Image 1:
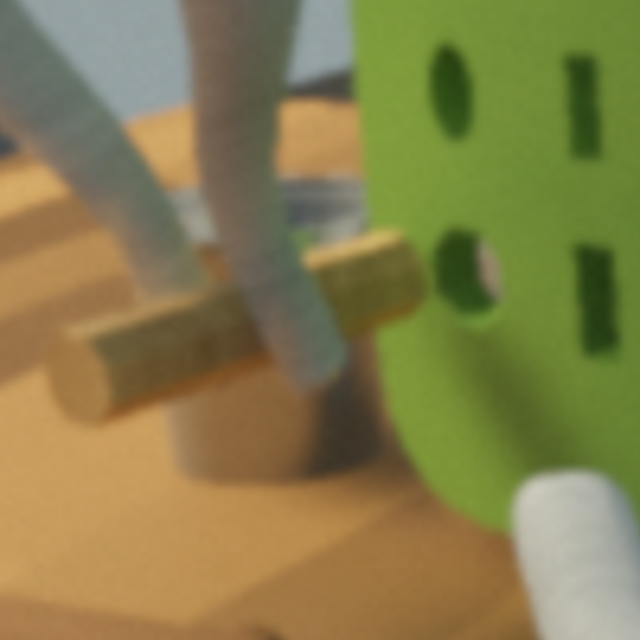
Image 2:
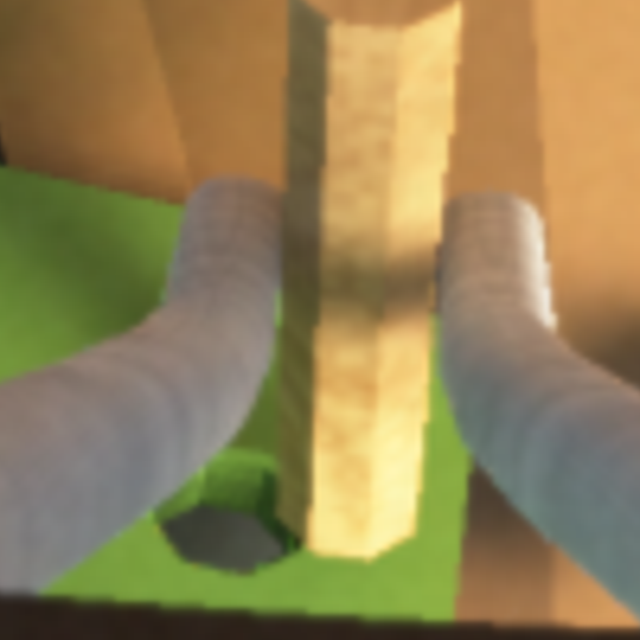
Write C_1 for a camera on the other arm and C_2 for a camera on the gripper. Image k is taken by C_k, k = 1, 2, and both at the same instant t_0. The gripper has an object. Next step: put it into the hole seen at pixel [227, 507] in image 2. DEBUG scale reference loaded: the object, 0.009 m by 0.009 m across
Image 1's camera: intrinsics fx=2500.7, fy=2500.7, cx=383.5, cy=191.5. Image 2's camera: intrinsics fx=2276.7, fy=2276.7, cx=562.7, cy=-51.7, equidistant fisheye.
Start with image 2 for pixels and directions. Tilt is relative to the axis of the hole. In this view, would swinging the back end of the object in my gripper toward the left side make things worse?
Yes
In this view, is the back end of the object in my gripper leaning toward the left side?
Yes
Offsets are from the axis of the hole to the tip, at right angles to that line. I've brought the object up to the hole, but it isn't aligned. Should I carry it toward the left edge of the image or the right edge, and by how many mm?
The left edge, 7.7 mm
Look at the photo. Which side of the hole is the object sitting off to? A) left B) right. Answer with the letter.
B
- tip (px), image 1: (396,274)
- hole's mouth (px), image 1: (466,278)
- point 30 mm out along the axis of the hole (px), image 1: (236,343)
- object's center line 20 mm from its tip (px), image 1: (261,319)
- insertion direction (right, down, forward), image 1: [0.77, -0.19, 0.61]
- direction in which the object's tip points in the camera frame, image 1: [0.68, -0.20, 0.70]
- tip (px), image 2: (347,502)
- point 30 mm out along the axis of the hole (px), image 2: (294,194)
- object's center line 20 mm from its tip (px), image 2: (358,294)
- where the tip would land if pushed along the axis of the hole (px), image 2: (339,531)
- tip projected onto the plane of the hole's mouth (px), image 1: (419,268)
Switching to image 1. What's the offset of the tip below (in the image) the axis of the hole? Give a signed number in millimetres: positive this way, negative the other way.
-2.3
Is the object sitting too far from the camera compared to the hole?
Yes
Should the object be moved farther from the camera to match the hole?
No
